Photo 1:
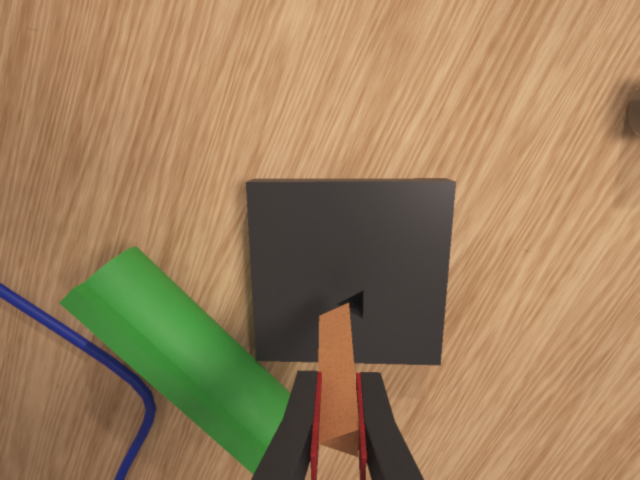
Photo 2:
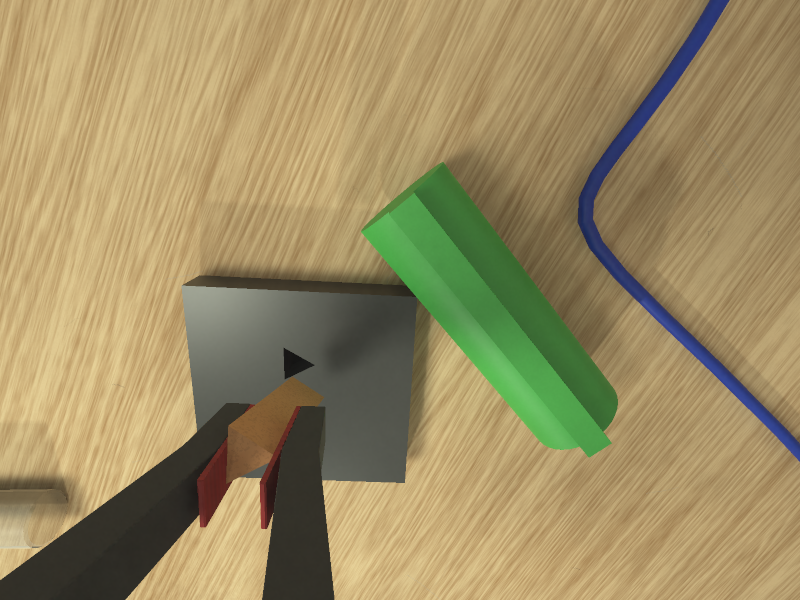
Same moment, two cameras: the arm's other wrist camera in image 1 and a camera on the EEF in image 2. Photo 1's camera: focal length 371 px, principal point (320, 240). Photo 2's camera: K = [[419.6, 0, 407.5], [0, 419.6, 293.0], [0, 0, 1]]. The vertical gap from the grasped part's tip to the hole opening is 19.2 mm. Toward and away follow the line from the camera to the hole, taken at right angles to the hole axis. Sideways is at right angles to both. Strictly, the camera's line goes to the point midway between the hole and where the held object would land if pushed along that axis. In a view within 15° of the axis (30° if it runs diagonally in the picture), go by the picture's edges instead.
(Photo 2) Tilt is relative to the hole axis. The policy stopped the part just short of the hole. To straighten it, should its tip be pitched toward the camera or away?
Its tip should be pitched toward the camera.
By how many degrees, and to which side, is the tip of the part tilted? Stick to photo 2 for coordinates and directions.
8° to the right
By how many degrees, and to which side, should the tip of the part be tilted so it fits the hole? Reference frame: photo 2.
8° to the left
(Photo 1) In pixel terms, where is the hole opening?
(354, 304)
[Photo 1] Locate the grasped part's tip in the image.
(338, 315)
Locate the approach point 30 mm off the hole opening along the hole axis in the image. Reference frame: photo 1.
(357, 335)
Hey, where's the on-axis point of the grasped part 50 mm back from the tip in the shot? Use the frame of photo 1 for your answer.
(343, 424)
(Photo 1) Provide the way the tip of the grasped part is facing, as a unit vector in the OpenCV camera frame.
[0.01, -0.51, 0.86]
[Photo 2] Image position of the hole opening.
(294, 364)
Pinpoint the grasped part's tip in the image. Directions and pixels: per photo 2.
(302, 396)
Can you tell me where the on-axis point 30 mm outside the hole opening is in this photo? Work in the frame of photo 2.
(273, 403)
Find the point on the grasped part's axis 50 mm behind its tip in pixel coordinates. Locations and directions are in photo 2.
(253, 446)
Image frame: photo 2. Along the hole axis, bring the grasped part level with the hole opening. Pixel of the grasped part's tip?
(312, 372)
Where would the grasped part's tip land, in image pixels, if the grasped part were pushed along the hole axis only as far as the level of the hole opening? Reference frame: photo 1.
(338, 297)
